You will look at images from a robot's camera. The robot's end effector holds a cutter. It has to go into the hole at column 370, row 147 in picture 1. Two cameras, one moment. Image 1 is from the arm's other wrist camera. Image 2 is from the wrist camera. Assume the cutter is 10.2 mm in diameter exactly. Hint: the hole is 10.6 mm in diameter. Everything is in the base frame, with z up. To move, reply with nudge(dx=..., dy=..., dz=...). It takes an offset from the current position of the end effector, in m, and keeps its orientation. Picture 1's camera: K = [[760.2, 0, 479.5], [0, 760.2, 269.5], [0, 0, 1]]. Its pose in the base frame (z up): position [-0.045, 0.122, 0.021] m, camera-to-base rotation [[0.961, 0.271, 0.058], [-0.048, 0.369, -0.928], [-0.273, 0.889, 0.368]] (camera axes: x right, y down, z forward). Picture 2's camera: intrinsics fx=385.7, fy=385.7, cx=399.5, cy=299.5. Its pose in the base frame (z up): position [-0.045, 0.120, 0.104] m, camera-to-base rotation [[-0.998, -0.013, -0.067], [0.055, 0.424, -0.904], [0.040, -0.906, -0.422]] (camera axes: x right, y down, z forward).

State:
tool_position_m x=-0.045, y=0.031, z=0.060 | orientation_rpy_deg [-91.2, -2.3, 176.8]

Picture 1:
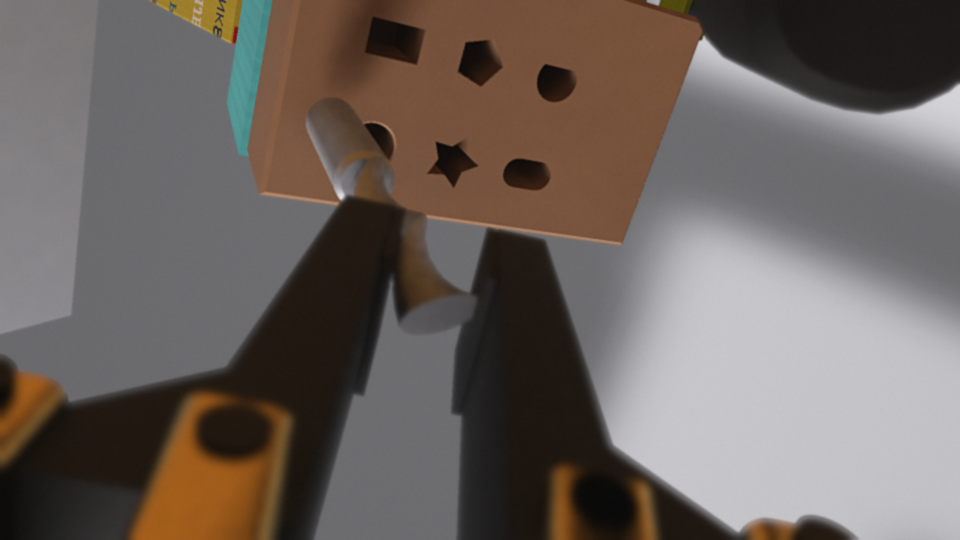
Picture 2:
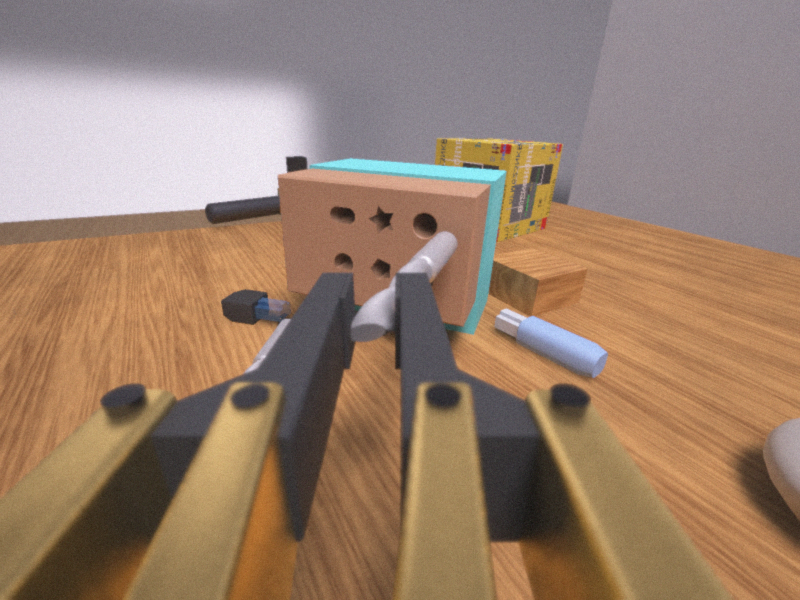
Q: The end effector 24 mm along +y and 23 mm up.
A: nudge(dx=0.000, dy=0.024, dz=0.023)
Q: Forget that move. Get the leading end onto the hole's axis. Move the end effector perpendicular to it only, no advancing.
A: nudge(dx=0.010, dy=-0.004, dz=0.005)
